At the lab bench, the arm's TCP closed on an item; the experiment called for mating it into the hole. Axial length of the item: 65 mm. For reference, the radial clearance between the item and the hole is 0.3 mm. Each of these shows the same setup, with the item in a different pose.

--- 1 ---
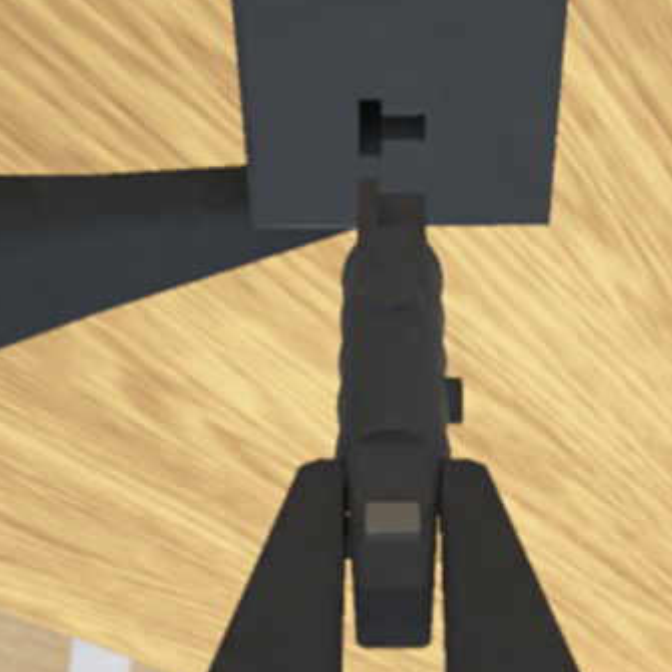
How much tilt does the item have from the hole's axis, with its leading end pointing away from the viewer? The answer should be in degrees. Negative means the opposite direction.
0

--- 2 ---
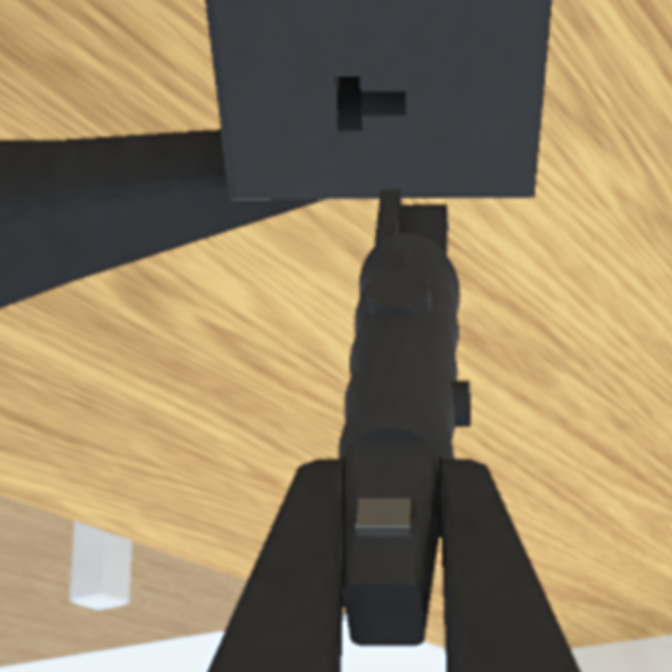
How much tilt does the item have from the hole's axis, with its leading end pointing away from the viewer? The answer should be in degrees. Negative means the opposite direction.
8

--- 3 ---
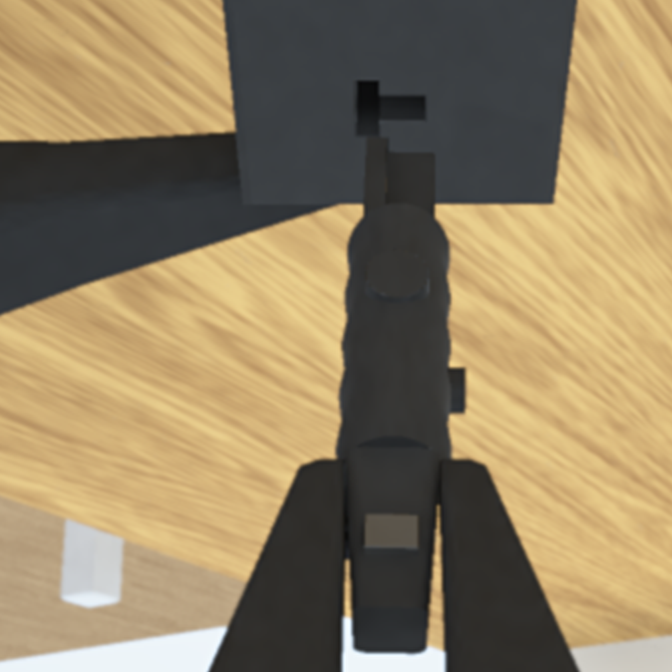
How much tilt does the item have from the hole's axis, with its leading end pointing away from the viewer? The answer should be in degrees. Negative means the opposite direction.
-2

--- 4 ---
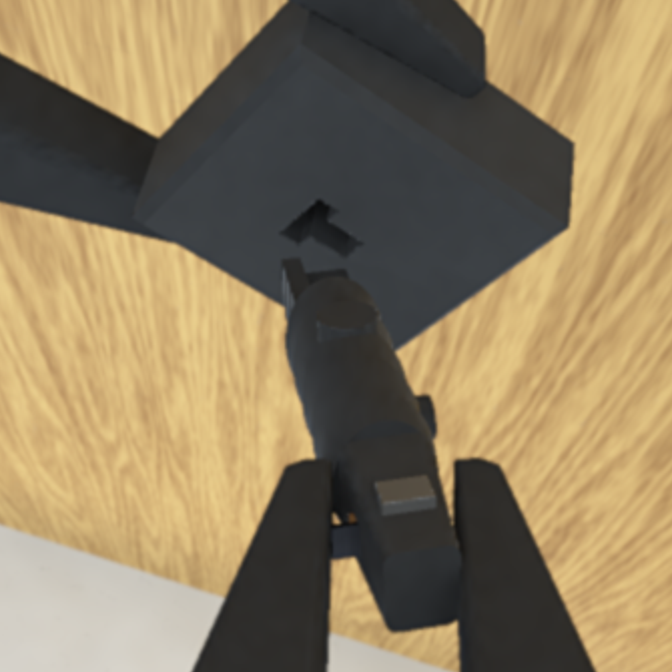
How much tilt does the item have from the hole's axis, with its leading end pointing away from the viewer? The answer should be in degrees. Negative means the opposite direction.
25

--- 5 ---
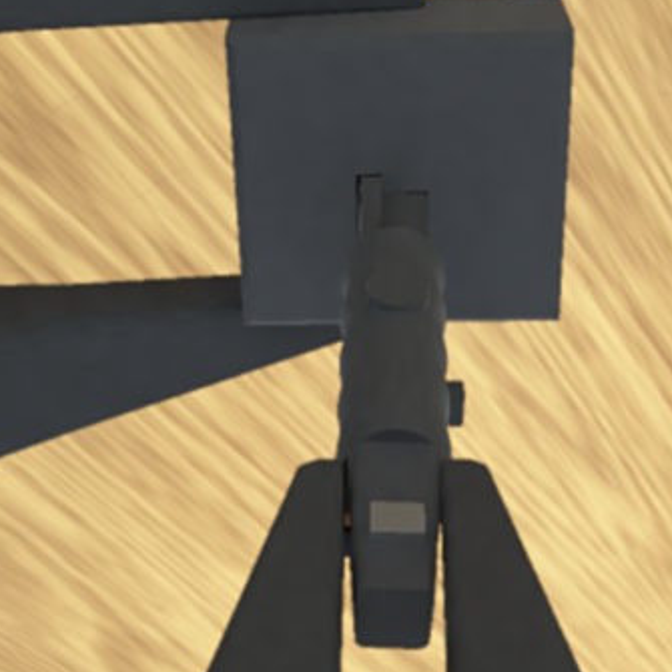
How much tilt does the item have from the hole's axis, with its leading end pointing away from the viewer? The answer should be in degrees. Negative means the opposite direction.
-13

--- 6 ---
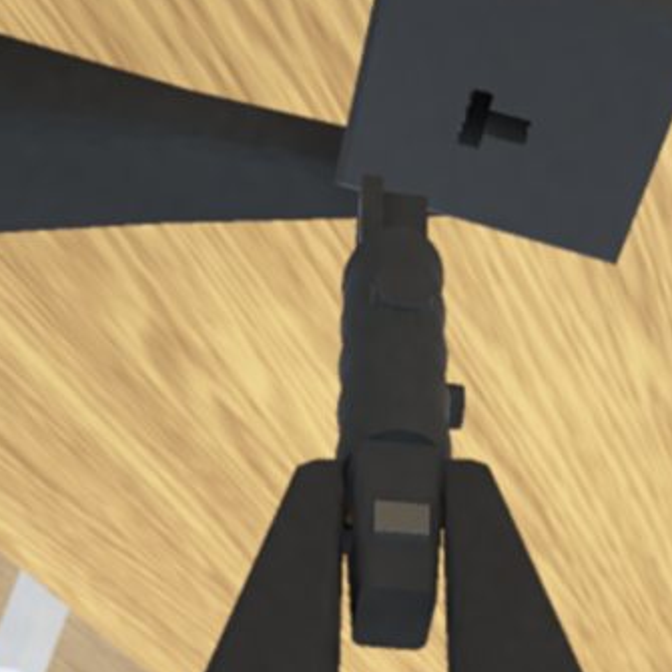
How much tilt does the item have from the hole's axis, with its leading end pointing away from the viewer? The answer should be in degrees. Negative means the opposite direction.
0

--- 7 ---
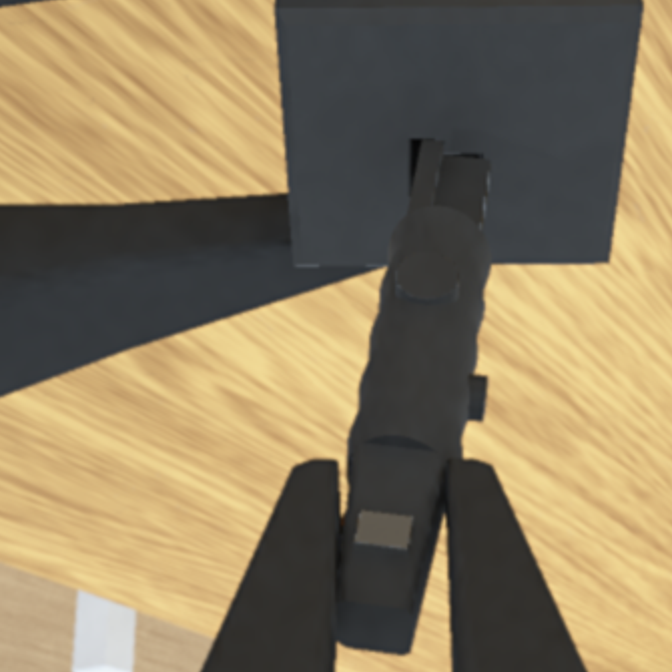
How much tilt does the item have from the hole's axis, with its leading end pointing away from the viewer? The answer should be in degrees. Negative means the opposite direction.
-4

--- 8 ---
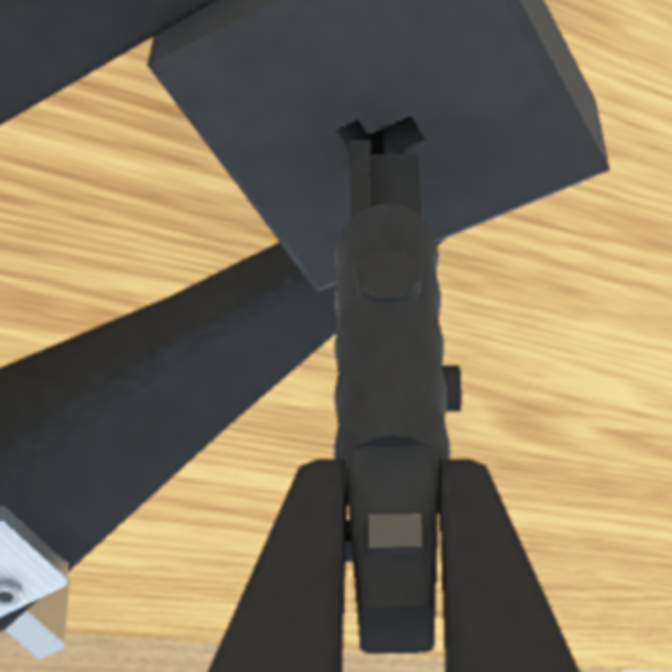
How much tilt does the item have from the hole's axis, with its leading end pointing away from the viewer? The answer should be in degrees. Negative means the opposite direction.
-8
